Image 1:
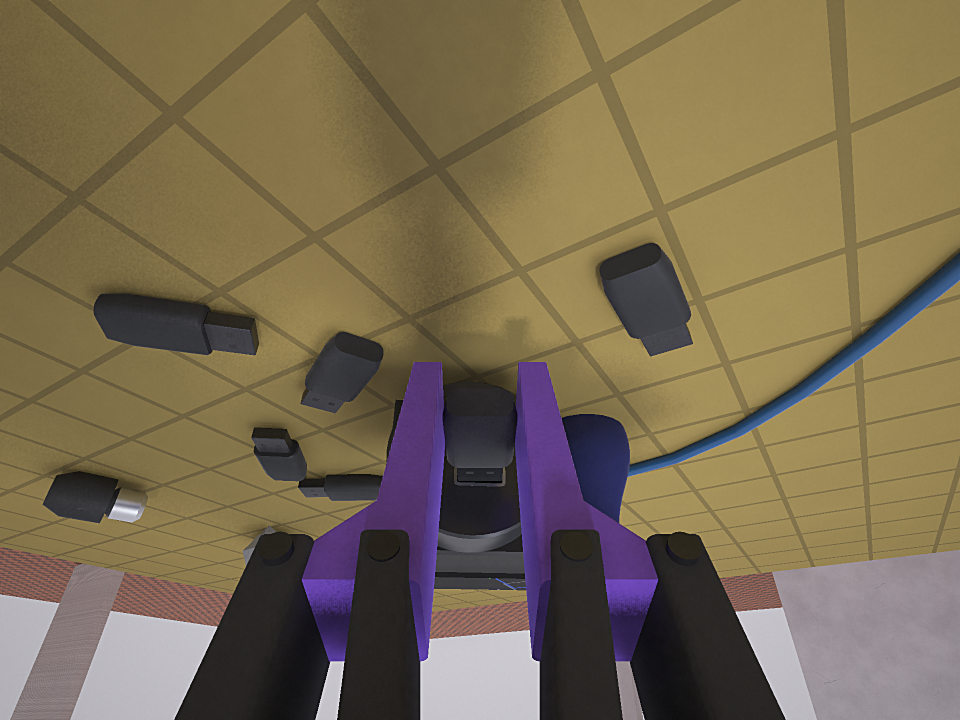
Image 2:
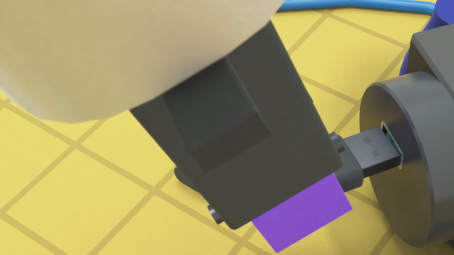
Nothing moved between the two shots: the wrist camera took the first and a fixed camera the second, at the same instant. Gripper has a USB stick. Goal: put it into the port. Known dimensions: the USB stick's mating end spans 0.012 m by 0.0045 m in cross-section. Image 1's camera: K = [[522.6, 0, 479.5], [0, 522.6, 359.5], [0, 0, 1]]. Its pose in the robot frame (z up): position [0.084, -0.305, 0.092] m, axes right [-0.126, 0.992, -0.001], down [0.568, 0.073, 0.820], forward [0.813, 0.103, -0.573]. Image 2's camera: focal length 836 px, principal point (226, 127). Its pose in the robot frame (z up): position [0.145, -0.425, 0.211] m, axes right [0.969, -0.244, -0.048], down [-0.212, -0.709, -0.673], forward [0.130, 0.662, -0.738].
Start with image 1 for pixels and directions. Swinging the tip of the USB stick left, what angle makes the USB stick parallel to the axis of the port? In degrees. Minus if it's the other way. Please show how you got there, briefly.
Tip at (479, 473)
30 mm back along its center line: (479, 419)
If it were straight, that would be at (490, 421)
The difference has a component of 10.9 px left
At about 4.43 px/mm, that's 10.9 / 4.43 = 2.5 mm
Its tail end leans asin(2.5 / 30) = 5° that way, so its tip points right
Answer: 5
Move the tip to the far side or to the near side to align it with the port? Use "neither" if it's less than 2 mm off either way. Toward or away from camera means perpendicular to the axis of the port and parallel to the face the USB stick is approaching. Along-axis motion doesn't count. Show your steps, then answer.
Image 1: tip at (479, 473), port at (479, 474)
Image 2: tip at (389, 145), port at (391, 144)
Let g be the gap along the axis, d the offset away from image 1's camera, and s the offset to the right in image 1
s ≈ 0.0 mm
In image 1 it looks 0.3 mm out along the axis: 0.39 g + 0.92 d = 0.3
In image 2 it looks 0.6 mm out along the axis: 0.94 g + 0.3 d + 0.15 s = 0.6
Solving: g = 0.6 mm, d = 0.1 mm
Answer: neither
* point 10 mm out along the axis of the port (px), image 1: (482, 459)
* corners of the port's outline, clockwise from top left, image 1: (457, 465), (502, 467), (502, 483), (457, 482)
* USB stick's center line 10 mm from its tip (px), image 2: (356, 157)
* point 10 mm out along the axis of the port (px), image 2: (357, 153)
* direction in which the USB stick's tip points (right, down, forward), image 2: [0.93, -0.31, 0.20]
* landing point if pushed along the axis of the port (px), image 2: (391, 145)
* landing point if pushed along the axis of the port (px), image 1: (479, 474)
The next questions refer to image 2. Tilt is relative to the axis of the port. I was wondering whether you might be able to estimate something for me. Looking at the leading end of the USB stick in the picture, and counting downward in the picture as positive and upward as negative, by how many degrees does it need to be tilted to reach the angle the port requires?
+4°
